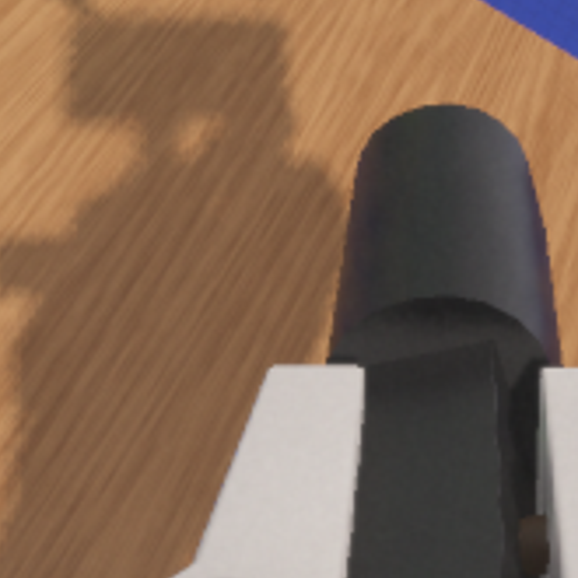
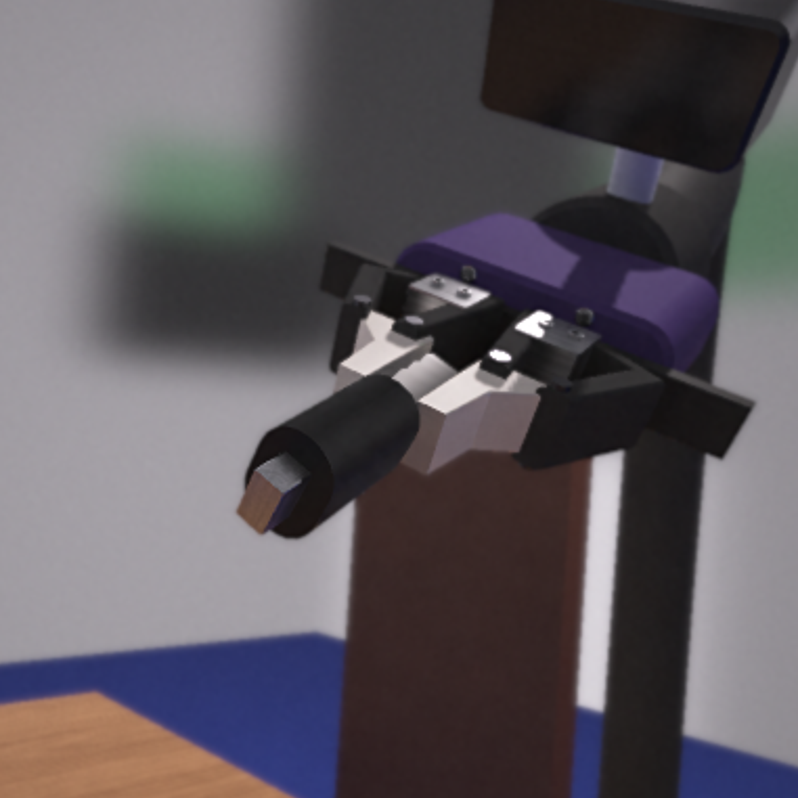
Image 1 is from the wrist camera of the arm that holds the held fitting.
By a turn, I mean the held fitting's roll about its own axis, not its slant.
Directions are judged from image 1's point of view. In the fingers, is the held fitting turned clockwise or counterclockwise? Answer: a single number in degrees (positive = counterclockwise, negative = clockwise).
14
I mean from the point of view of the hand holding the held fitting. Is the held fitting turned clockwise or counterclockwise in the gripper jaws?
Counterclockwise
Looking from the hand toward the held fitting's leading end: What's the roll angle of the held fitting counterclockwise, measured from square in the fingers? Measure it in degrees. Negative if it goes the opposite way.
14
